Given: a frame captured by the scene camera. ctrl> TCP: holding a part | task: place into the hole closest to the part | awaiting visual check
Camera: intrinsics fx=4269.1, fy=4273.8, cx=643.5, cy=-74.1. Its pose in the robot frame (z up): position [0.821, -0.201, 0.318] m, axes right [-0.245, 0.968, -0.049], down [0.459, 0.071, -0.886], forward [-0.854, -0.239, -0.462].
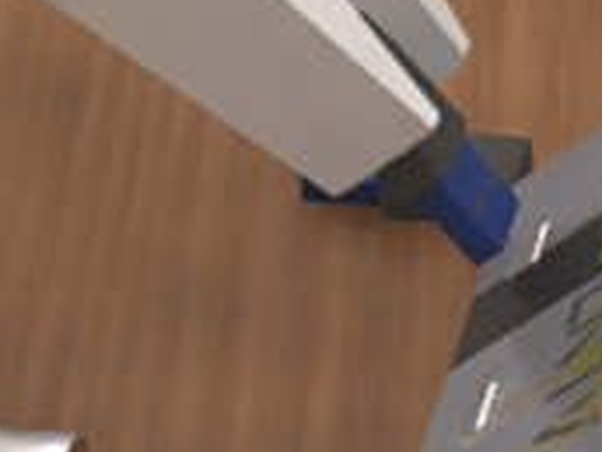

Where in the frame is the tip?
(499, 235)
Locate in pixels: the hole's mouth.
(530, 242)
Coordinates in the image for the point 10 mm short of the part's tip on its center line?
(446, 177)
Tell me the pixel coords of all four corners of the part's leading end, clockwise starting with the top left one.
(495, 219), (522, 201), (503, 251), (476, 269)
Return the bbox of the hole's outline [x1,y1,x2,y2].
[506, 206, 554, 279]
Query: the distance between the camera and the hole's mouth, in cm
52.8 cm
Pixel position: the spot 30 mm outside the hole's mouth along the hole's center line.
(370, 69)
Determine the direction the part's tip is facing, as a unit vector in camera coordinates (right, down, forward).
[0.64, 0.73, 0.25]
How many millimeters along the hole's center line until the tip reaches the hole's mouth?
4 mm
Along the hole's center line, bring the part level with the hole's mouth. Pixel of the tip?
(520, 258)
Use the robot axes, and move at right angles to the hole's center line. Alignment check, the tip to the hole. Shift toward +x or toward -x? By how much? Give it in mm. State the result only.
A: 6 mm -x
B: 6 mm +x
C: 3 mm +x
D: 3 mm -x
D
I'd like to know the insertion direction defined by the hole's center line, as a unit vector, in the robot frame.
[-0.06, 0.60, -0.79]
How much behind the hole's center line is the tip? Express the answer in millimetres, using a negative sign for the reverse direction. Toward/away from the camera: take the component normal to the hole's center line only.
-2
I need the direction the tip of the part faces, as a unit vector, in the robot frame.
[-0.04, 0.61, -0.79]
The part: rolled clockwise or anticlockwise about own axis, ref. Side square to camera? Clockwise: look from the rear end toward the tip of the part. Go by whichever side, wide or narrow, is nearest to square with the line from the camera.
Clockwise
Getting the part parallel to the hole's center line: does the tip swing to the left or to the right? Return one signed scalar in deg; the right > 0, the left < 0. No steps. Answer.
1
